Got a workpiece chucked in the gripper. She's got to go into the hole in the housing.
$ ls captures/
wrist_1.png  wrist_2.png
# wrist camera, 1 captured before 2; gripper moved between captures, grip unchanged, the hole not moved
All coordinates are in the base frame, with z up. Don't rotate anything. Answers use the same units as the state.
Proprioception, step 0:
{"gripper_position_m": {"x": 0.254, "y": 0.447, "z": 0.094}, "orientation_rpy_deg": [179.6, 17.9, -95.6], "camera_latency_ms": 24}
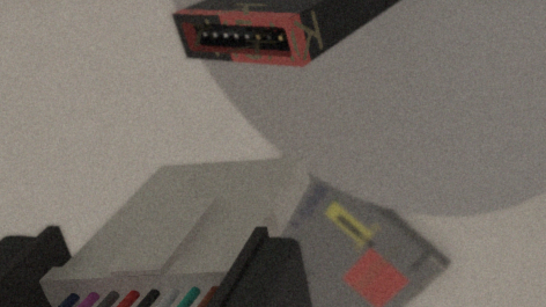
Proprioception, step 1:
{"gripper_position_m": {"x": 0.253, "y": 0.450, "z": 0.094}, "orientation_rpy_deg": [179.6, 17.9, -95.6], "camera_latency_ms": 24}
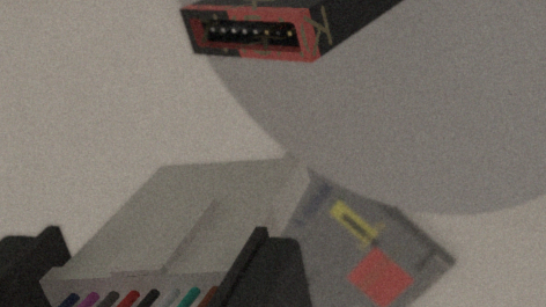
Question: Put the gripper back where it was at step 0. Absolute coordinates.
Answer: {"x": 0.254, "y": 0.447, "z": 0.094}
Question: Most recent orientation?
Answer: [179.6, 17.9, -95.6]
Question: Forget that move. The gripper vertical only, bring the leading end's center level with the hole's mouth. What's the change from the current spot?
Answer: {"x": 0.000, "y": 0.000, "z": -0.014}
